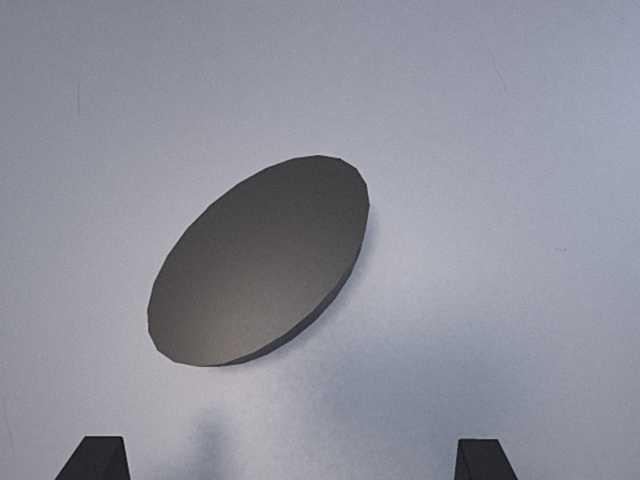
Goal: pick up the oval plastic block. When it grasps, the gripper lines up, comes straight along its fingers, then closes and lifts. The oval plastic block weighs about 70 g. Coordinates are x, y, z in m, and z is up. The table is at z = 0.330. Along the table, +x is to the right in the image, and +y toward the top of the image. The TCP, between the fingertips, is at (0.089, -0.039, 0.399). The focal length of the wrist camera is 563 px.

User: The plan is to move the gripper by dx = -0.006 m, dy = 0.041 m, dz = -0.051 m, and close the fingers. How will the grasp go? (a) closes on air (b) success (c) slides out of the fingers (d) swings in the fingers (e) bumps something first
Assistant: e
